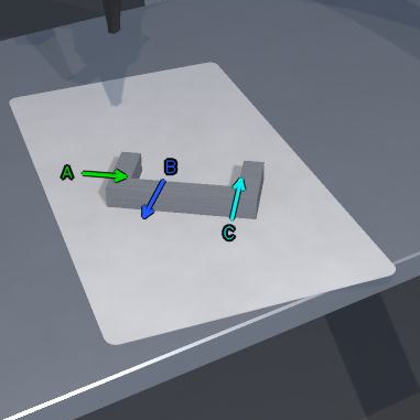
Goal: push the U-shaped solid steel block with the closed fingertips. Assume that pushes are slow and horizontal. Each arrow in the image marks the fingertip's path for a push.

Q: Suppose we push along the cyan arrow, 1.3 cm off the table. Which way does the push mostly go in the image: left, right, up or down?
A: up

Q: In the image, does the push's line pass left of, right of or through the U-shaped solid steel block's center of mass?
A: Right of it

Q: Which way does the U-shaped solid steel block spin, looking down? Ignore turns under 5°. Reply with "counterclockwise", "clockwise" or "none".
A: counterclockwise
